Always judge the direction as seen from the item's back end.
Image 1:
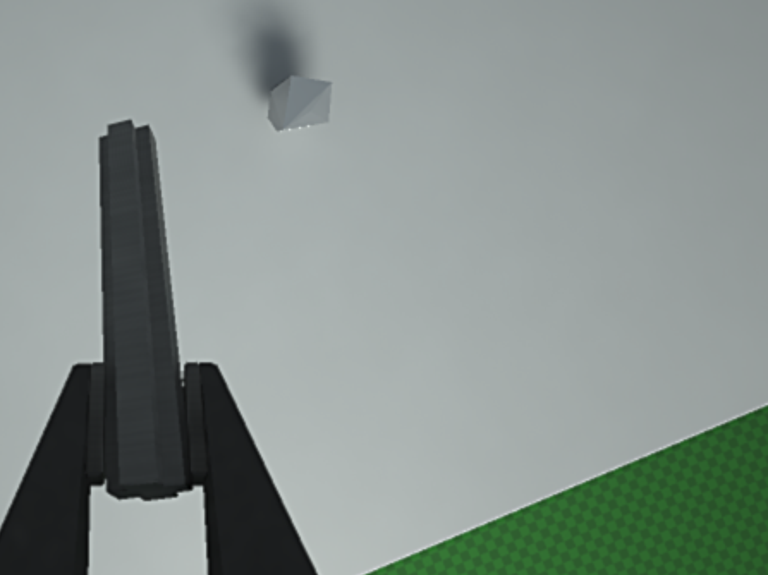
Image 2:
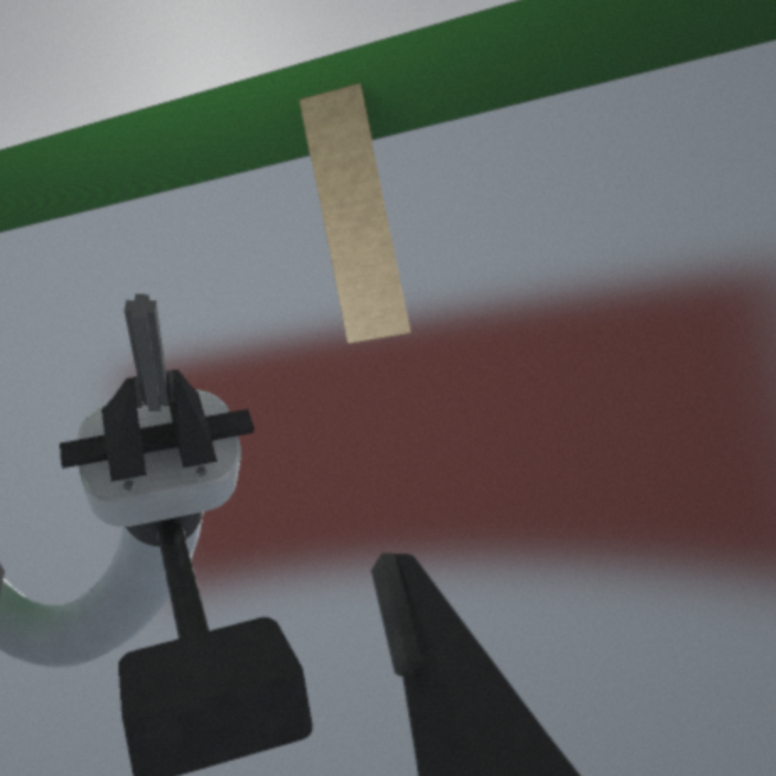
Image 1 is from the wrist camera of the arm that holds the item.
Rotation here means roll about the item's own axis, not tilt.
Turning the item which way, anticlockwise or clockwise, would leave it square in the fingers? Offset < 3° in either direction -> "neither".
Clockwise
